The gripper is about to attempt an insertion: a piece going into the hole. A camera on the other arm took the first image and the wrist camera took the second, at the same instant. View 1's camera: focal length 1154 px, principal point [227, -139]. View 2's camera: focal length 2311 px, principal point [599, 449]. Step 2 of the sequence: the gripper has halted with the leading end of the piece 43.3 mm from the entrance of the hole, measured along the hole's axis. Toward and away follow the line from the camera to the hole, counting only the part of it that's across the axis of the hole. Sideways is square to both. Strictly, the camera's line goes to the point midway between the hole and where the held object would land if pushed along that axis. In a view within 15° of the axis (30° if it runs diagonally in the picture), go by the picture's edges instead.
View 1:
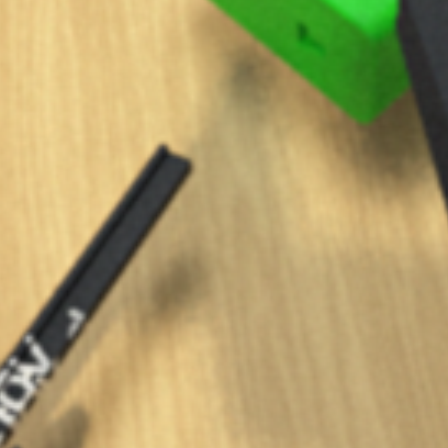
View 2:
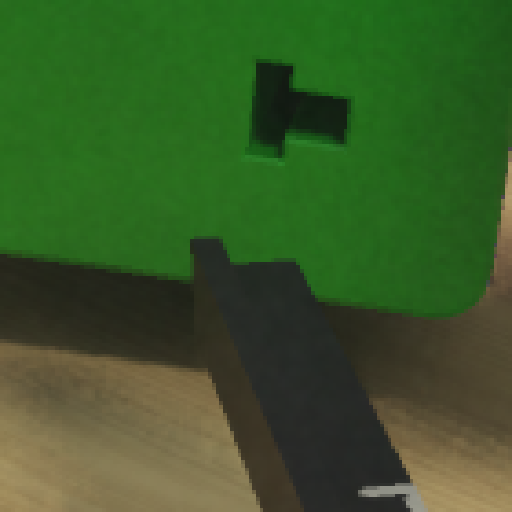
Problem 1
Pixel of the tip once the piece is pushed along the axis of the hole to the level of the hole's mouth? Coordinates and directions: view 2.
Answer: [302, 134]

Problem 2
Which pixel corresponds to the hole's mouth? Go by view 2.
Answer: [299, 116]

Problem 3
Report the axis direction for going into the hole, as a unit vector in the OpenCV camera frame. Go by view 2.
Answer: [-0.02, -0.38, 0.92]

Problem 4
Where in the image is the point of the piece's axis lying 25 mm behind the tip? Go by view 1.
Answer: [116, 247]

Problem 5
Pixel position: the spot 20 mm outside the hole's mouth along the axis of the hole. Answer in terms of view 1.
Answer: [251, 91]

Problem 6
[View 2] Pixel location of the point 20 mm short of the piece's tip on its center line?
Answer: [289, 383]

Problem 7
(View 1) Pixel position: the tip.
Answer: [178, 157]

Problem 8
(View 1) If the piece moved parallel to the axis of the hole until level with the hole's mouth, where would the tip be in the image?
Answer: [312, 47]

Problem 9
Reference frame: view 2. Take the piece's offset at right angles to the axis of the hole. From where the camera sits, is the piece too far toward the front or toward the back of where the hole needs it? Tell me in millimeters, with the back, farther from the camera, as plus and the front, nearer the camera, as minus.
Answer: +1 mm

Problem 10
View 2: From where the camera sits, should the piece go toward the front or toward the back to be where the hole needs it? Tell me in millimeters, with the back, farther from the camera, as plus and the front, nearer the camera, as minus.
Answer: -1 mm

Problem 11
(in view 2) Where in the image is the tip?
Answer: [243, 282]

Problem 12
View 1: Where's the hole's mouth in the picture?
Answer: [310, 42]

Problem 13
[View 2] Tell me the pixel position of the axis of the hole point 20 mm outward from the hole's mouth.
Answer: [274, 176]

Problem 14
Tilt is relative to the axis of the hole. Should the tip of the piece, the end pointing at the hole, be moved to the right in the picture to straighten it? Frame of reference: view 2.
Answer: Yes

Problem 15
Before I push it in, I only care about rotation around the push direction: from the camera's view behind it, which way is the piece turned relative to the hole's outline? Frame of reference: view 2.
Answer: Counterclockwise

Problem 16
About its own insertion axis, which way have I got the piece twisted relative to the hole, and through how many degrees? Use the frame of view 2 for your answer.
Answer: Counterclockwise, through 8 degrees.
